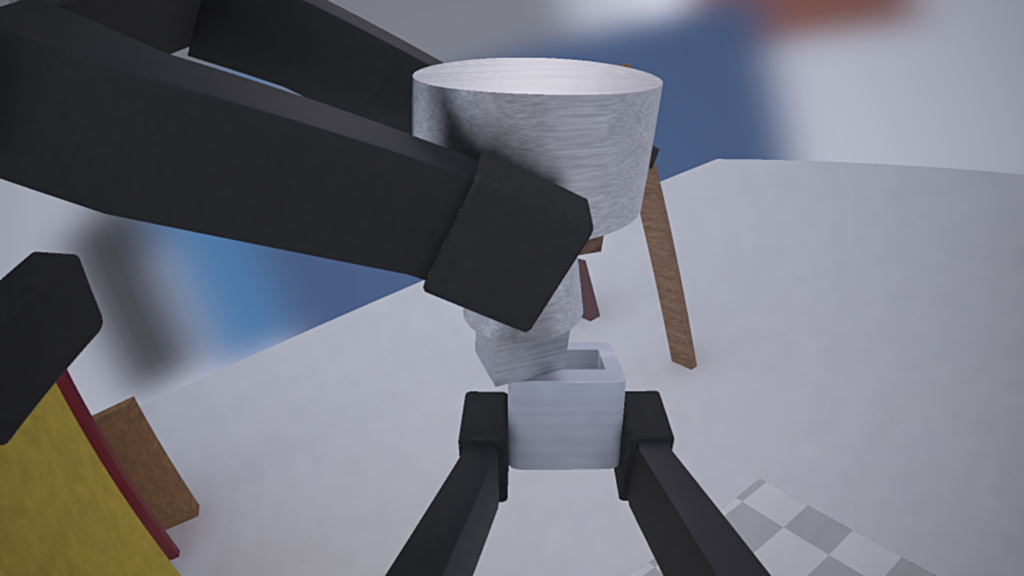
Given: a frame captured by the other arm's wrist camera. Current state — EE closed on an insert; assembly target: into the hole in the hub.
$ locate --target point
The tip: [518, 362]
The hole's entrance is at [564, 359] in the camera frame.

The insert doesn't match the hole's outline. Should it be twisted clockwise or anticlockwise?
clockwise
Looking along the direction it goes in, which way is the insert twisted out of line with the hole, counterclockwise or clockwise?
It's twisted 25° counterclockwise out of line.
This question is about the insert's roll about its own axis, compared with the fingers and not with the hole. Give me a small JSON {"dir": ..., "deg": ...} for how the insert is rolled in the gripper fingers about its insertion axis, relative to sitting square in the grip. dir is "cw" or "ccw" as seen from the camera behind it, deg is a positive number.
{"dir": "ccw", "deg": 25}
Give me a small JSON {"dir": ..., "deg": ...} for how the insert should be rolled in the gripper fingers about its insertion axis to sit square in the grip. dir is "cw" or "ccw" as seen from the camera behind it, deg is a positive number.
{"dir": "cw", "deg": 25}
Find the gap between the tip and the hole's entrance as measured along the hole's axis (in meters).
0.0027
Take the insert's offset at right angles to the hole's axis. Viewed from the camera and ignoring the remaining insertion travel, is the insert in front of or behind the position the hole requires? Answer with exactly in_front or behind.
in_front
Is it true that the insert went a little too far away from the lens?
No
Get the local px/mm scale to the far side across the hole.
1.5
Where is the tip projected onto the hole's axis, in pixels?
[564, 348]
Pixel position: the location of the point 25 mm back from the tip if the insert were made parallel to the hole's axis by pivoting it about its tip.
[519, 251]
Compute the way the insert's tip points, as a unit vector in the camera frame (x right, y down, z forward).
[-0.07, 0.83, 0.55]
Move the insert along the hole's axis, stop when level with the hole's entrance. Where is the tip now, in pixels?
[518, 373]
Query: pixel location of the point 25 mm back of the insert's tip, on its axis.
[528, 267]
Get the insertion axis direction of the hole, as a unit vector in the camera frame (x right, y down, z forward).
[0.00, 0.97, 0.23]
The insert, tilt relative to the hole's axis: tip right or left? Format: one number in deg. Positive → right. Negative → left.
-5
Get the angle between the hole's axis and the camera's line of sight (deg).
69
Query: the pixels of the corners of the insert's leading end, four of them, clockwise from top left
[477, 354], [539, 339], [561, 370], [495, 386]
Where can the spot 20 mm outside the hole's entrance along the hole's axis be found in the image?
[566, 278]
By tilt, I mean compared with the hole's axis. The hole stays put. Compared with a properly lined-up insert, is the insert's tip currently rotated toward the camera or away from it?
The tip is rotated 20° away from the camera.
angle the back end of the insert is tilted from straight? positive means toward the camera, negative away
+20°
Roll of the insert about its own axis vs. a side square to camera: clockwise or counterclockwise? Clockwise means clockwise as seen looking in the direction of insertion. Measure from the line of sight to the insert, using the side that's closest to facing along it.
Counterclockwise
